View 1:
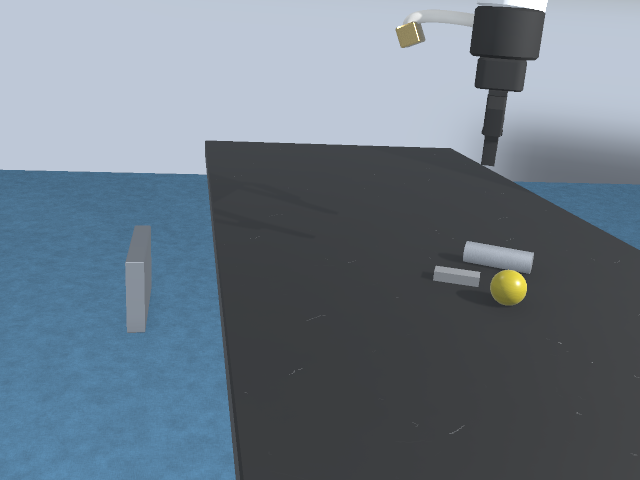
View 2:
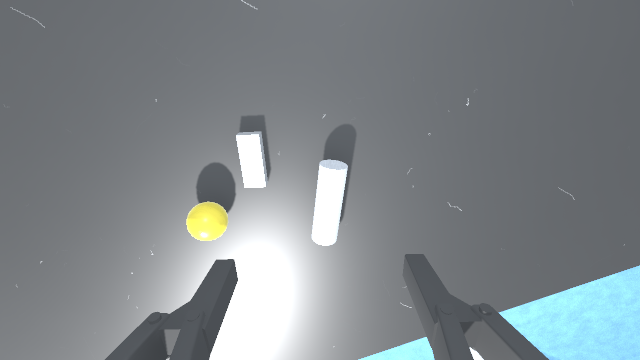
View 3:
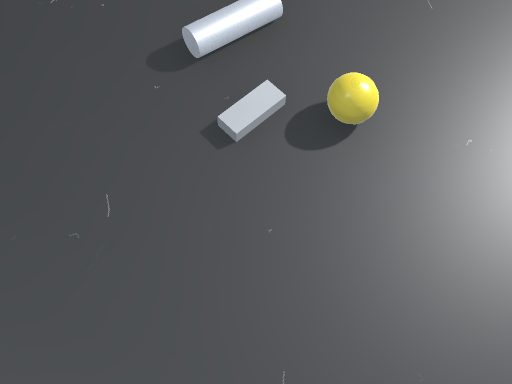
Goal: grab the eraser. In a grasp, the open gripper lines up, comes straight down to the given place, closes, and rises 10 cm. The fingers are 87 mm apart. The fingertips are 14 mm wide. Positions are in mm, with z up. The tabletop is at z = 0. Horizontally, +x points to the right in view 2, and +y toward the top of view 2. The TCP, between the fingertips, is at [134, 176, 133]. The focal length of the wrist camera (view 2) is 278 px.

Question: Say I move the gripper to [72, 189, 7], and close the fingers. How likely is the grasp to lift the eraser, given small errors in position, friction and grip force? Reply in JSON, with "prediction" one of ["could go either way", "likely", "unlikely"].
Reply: {"prediction": "likely"}

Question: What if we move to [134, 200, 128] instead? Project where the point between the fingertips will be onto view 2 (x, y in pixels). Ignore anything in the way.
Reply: [319, 222]

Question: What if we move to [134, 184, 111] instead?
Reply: [319, 229]

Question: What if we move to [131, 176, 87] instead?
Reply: [315, 221]

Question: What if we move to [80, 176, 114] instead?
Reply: [226, 244]
